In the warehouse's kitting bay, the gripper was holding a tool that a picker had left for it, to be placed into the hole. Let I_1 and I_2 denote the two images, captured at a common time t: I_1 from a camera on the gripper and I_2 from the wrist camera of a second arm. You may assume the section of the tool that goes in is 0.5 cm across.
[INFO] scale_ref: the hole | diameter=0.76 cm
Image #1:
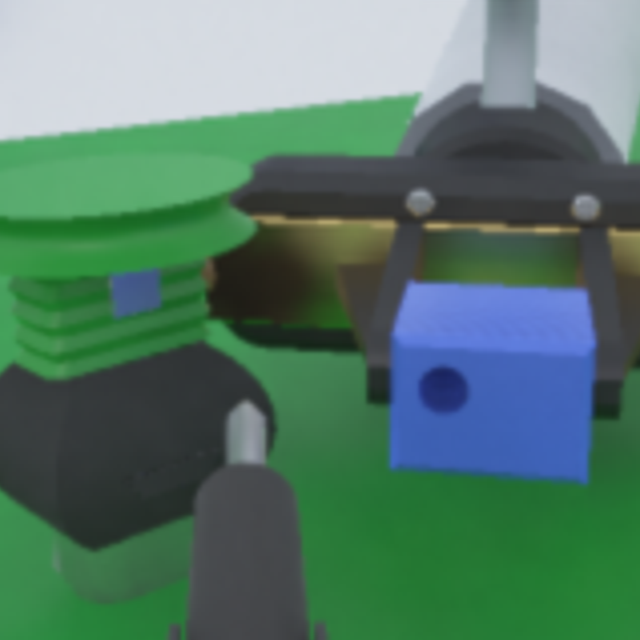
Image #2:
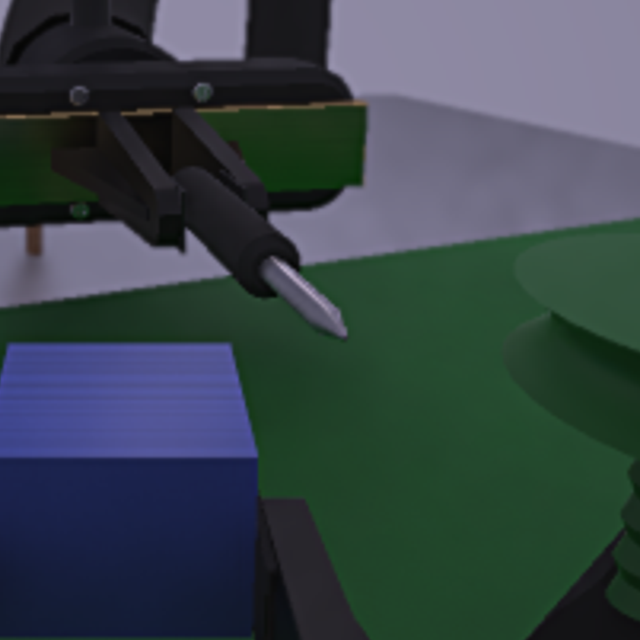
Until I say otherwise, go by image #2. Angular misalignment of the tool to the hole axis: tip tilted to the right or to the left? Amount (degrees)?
right, 11°

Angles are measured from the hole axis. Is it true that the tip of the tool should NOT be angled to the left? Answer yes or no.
no

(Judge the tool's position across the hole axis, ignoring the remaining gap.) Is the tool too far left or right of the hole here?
right

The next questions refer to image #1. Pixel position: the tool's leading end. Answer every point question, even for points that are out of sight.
(245, 403)

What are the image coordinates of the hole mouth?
(443, 390)

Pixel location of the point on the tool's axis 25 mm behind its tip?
(246, 476)

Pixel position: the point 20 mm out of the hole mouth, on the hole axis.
(435, 439)

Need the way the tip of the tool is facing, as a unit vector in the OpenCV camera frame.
[0.02, -0.25, 0.97]

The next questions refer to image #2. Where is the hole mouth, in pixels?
(169, 396)

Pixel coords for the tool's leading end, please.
(345, 338)

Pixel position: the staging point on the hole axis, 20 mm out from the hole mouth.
(163, 337)

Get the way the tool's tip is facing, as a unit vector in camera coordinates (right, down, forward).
[0.20, 0.24, -0.95]

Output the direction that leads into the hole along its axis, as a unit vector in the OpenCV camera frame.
[0.00, 0.26, -0.97]

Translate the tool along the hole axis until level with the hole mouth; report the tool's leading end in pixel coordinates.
(369, 384)

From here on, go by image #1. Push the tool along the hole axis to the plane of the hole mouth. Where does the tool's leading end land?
(265, 368)

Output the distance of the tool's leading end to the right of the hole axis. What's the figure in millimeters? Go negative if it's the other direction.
-25.9

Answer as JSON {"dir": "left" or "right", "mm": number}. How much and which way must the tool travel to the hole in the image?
{"dir": "right", "mm": 25.9}
